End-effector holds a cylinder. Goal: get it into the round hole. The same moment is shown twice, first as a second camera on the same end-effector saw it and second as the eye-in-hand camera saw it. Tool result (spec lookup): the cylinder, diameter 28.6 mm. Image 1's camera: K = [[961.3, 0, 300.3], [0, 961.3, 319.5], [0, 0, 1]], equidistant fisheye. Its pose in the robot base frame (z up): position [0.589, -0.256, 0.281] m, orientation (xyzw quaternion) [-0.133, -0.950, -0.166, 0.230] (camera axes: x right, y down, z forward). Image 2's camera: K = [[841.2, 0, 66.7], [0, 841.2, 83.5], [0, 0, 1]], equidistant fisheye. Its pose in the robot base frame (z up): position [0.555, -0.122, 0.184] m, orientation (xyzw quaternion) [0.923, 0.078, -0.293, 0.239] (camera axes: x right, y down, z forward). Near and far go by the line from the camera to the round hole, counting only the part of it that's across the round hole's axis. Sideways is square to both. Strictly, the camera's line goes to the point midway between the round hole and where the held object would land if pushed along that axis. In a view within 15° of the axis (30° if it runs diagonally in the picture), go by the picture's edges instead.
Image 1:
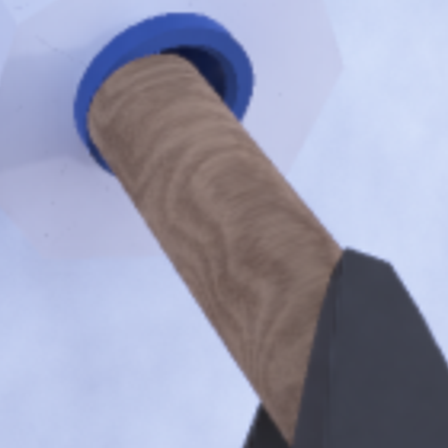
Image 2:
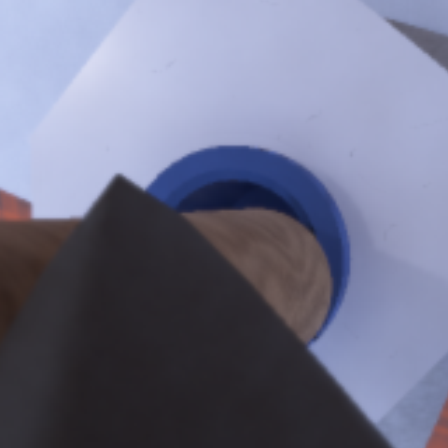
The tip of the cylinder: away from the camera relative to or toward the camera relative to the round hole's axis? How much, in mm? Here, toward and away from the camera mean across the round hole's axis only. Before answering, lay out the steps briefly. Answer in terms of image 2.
Image 2: tip at (255, 286), round hole at (228, 261)
Image 1: tip at (146, 107), round hole at (171, 107)
Let g be the gap along the axis, d the offset away from image 2's camera, and s the offset downward in image 2
s ≈ 5.8 mm
In image 2 it looks -3.8 mm out along the axis: 0.32 g + 0.94 d - 0.05 s = -3.8
In image 1 it looks -3.6 mm out along the axis: 0.7 g - 0.1 d - 0.71 s = -3.6
Solving: g = 0.2 mm, d = -3.8 mm
Answer: 3.8 mm toward
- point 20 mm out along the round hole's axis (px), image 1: (209, 158)
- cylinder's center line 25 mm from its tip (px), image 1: (193, 172)
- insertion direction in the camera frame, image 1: [-0.50, -0.69, 0.52]
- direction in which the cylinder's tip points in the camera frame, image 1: [-0.50, -0.69, 0.52]
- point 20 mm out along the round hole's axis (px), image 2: (189, 271)
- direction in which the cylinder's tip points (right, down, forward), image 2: [0.49, 0.12, 0.86]
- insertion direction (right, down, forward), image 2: [0.49, 0.12, 0.86]
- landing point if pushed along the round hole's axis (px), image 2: (255, 286)
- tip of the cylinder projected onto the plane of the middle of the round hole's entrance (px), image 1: (145, 106)
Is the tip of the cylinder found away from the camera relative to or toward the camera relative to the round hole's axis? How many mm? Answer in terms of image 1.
5.1 mm toward
